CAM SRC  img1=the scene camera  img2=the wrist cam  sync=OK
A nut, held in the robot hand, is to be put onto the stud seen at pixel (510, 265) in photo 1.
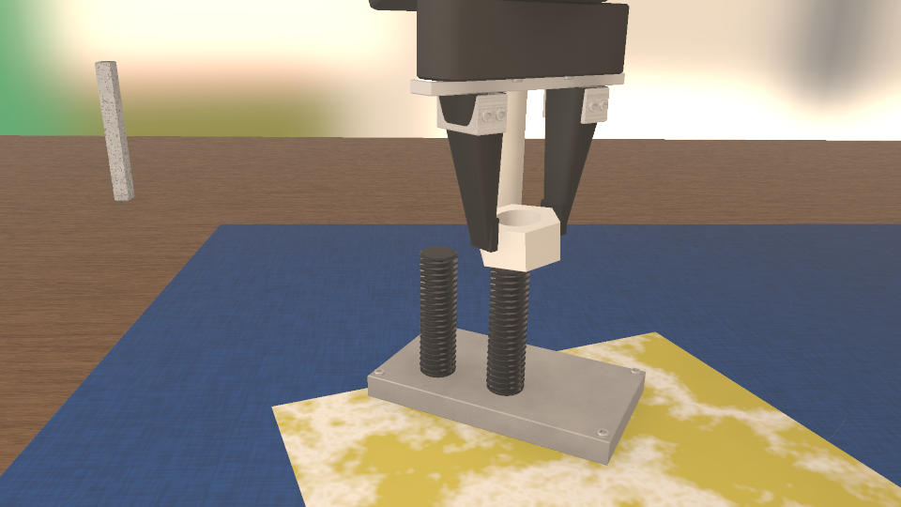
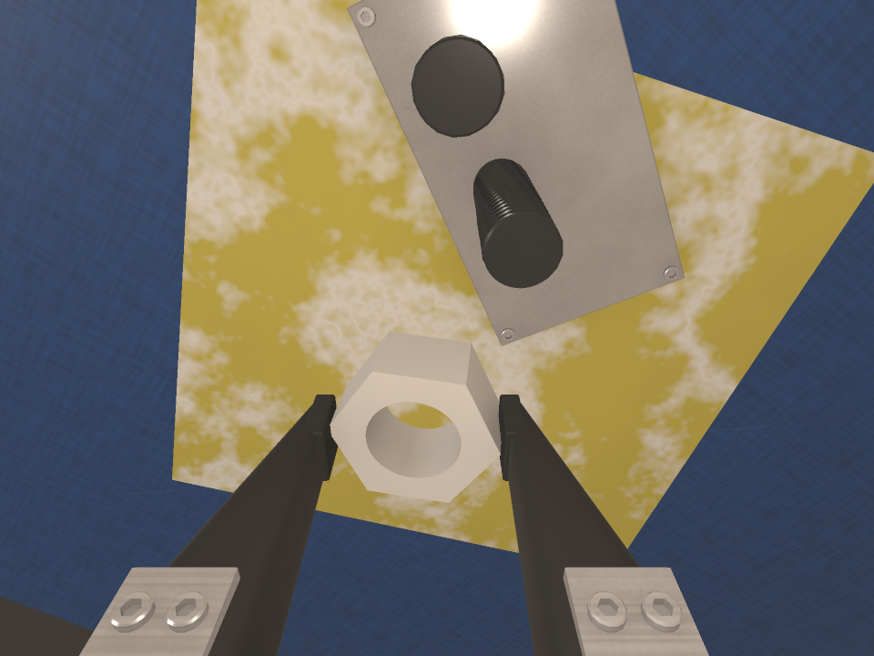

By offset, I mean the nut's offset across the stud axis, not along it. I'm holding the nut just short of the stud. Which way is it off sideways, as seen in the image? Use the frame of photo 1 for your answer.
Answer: Right.

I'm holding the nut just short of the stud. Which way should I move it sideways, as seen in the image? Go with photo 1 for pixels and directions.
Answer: Left.

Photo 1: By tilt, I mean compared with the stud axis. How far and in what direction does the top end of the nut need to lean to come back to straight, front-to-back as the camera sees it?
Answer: 3° away from the camera

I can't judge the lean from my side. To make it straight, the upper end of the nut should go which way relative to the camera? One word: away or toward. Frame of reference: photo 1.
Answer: away

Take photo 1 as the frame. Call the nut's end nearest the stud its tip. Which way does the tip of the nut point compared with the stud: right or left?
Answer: Right

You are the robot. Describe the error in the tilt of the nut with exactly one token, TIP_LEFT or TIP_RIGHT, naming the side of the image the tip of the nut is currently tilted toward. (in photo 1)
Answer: TIP_RIGHT

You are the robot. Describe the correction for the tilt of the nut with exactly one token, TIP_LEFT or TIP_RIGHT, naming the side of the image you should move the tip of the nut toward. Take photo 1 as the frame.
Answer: TIP_LEFT

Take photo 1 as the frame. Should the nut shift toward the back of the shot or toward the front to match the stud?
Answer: Toward the back

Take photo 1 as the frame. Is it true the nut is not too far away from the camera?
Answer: Yes
